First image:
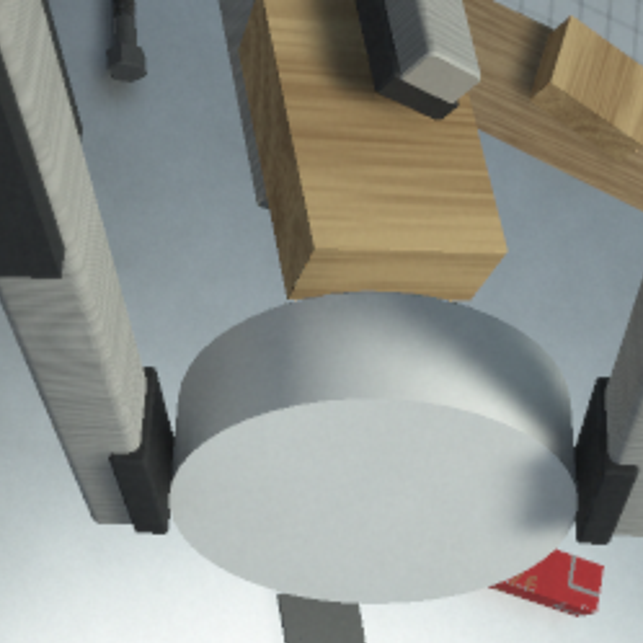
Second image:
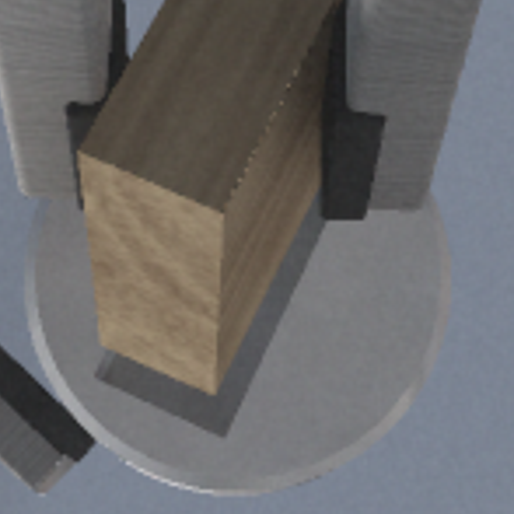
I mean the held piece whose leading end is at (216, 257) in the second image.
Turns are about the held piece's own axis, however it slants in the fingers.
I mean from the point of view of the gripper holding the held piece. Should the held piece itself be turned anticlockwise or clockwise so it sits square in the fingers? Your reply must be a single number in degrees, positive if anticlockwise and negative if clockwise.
23
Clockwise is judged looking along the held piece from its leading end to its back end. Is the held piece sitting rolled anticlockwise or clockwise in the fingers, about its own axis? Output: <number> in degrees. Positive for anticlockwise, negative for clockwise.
23
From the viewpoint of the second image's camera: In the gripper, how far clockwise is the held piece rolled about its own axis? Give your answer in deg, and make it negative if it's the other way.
23
